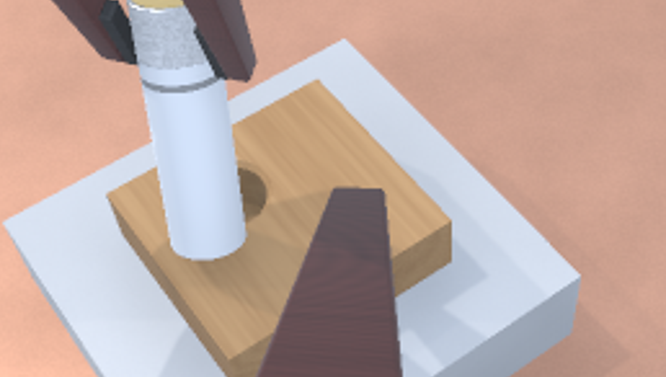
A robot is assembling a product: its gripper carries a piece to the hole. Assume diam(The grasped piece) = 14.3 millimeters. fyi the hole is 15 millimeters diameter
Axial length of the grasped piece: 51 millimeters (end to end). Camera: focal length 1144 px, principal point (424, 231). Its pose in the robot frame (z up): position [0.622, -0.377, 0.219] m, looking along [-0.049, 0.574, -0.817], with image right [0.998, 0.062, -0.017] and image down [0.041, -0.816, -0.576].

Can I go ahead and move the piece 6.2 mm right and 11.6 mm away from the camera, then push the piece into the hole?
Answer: No. Tilt the piece's rear end 6 deg left and 20 deg towards the camera, pivoting on its leading end. Then make that move, and guide it straight in.
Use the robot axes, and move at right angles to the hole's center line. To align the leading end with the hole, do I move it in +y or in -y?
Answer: +y
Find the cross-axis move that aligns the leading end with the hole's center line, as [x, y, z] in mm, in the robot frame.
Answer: [1.4, 13.1, 0.0]
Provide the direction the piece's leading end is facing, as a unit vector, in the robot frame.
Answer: [0.03, -0.36, -0.93]
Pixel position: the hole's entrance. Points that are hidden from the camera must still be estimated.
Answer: (229, 193)
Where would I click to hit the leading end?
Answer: (209, 240)
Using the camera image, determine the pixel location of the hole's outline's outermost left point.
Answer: (192, 203)
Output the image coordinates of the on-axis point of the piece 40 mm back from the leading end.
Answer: (178, 47)
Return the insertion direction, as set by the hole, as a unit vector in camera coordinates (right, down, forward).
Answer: [0.02, 0.58, 0.82]
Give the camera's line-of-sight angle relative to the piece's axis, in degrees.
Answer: 57 deg
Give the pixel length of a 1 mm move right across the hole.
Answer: 5.1
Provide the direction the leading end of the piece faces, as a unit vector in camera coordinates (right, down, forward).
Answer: [0.03, 0.83, 0.55]
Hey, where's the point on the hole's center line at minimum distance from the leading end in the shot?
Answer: (227, 186)
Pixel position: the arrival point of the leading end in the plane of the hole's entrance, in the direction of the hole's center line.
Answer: (211, 247)
